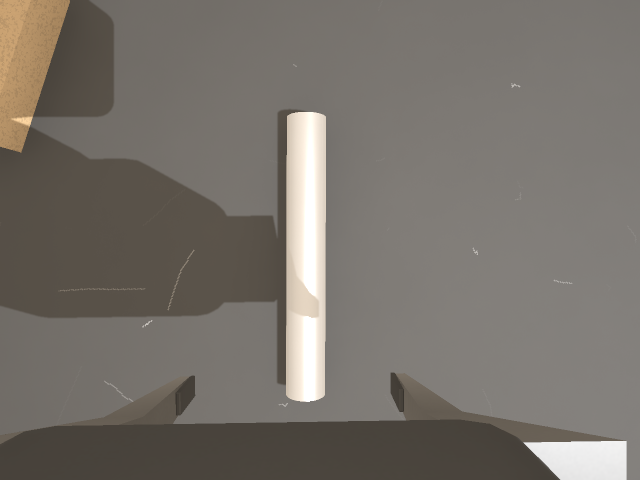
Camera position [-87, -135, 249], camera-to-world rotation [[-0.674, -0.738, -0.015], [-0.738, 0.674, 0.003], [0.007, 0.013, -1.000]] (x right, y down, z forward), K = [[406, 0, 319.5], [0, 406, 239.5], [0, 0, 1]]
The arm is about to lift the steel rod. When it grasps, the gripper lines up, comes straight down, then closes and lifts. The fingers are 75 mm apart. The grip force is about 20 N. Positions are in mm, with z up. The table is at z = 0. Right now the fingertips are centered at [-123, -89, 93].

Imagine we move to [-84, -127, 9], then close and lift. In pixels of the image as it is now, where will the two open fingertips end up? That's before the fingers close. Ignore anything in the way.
[239, 240] and [366, 239]

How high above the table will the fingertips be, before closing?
9 mm

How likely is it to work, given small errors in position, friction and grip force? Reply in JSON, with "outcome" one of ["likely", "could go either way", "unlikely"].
{"outcome": "likely"}
